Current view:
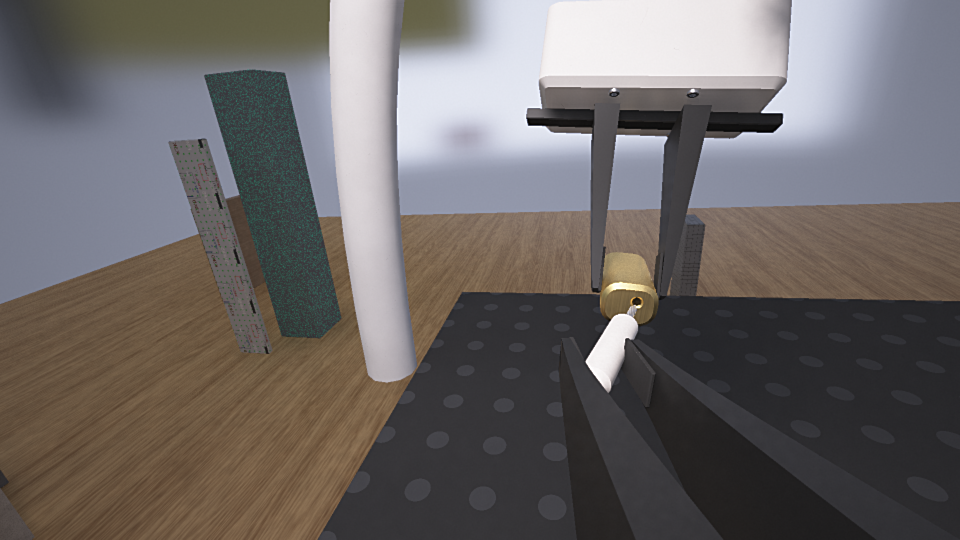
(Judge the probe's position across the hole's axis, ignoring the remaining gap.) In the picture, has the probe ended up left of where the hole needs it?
Yes

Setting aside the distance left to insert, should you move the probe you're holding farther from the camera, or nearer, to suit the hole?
Farther

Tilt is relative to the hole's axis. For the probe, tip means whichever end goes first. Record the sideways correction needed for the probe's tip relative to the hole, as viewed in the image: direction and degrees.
Left, 15.1°

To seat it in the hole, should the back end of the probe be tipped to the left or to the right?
right
